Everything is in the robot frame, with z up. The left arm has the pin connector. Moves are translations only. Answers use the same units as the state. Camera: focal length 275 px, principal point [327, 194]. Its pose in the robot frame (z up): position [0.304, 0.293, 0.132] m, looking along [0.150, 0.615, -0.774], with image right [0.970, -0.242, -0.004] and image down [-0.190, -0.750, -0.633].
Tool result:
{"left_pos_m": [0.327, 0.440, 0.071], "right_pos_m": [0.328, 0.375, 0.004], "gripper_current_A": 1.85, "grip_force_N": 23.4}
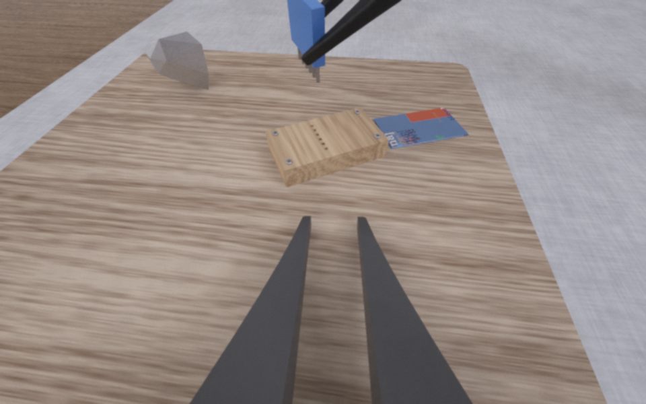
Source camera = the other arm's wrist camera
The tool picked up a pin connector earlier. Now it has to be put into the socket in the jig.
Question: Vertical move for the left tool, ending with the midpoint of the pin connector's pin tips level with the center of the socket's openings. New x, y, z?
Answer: [0.327, 0.440, 0.028]
